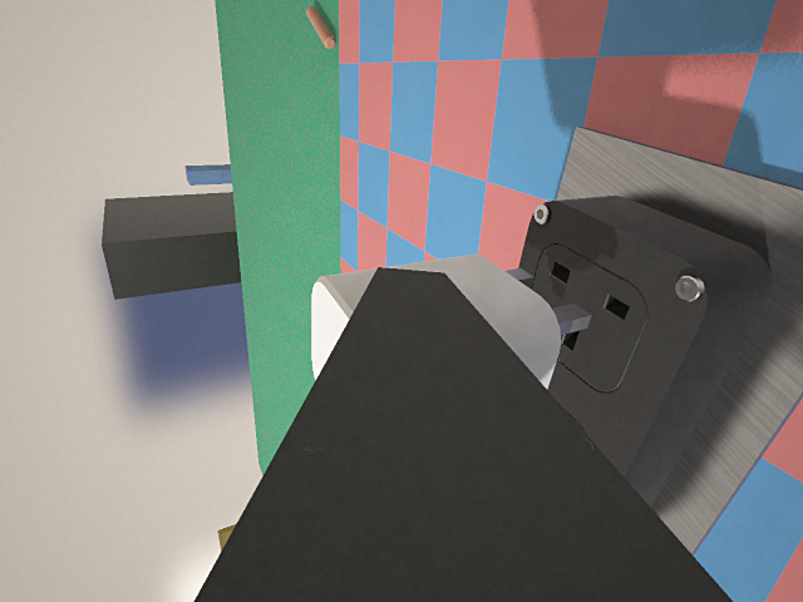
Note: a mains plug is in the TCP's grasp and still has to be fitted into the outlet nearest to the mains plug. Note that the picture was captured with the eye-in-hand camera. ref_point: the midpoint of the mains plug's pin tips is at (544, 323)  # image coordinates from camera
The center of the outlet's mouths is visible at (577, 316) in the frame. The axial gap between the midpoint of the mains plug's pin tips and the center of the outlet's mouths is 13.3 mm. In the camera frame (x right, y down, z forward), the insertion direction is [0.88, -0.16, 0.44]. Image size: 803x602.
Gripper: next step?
It's lined up and straight, so push it straight in.
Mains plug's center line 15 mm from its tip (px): (504, 333)
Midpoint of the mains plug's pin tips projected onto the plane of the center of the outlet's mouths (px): (577, 315)
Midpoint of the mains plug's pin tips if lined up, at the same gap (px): (544, 324)
